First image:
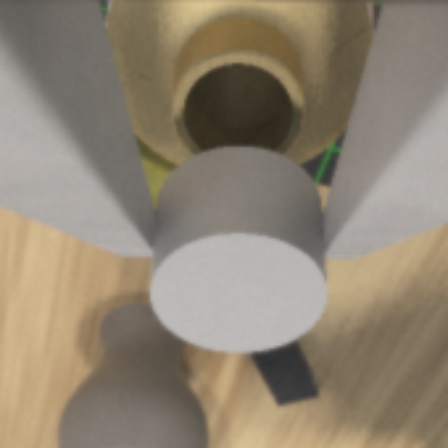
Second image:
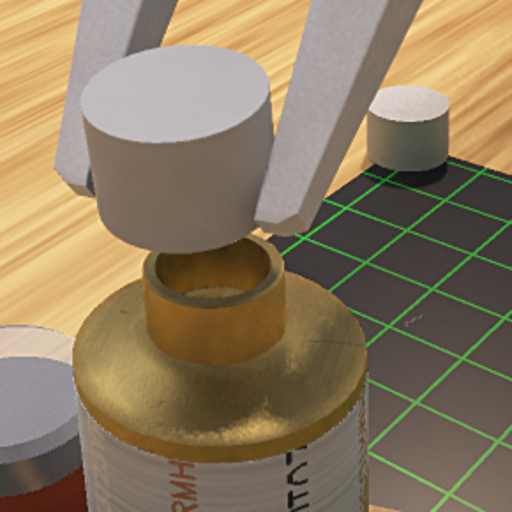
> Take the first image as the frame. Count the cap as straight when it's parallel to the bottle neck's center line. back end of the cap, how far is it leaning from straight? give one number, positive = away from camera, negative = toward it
+6°
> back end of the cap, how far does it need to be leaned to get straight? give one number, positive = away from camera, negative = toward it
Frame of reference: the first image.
-6°
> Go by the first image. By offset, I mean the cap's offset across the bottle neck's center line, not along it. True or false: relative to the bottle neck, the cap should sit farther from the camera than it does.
False
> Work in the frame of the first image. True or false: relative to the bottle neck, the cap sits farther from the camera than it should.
True
